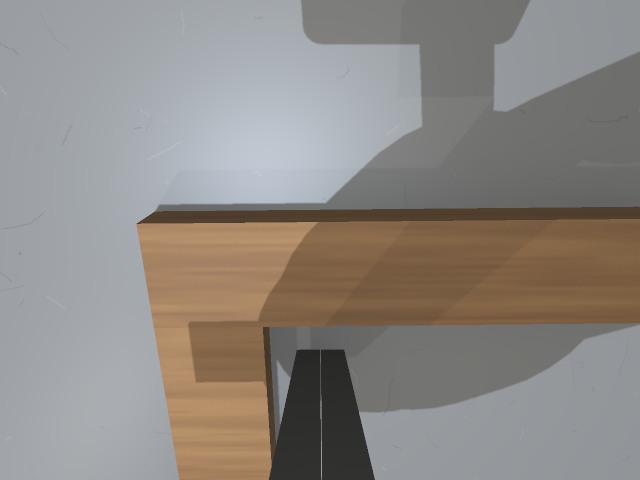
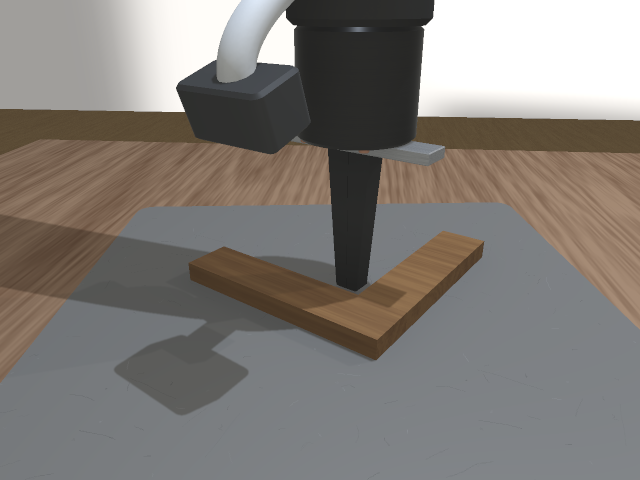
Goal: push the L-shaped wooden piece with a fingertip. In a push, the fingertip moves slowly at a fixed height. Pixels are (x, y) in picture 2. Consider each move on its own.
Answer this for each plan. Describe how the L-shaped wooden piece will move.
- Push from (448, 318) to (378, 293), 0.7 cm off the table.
It slides along with almost no turn.
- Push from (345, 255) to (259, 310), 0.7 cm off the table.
It slides, and turns counterclockwise by about 15° (seen from above).
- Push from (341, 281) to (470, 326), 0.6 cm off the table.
It slides along with almost no turn.
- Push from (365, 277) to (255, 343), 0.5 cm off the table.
It slides along with almost no turn.
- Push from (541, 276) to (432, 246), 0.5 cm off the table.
It slides, and turns counterclockwise by about 20° (seen from above).
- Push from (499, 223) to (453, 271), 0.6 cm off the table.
It slides, and turns clockwise by about 10° (seen from above).
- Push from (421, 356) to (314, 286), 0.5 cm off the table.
It slides, and turns clockwise by about 30° (seen from above).
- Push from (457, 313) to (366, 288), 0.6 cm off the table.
It slides along with almost no turn.
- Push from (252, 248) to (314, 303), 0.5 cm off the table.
It slides, and turns counterclockwise by about 15° (seen from above).
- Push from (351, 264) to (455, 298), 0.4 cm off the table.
It slides, and turns clockwise by about 15° (seen from above).
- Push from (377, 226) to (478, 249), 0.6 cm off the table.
It slides, and turns clockwise by about 15° (seen from above).
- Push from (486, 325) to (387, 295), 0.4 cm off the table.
It slides along with almost no turn.
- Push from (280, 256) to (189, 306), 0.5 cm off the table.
It slides, and turns counterclockwise by about 35° (seen from above).
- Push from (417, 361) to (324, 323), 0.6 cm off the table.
It slides, and turns clockwise by about 20° (seen from above).
